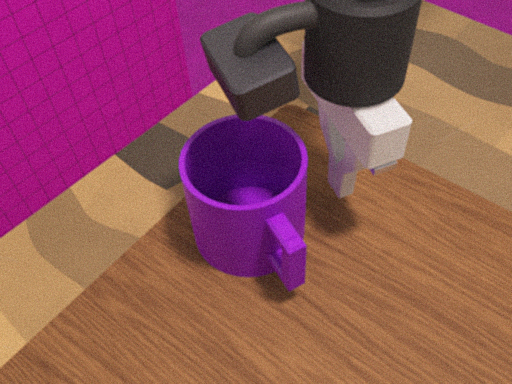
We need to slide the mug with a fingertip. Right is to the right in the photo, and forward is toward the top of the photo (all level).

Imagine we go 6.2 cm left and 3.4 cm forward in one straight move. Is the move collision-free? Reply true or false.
false
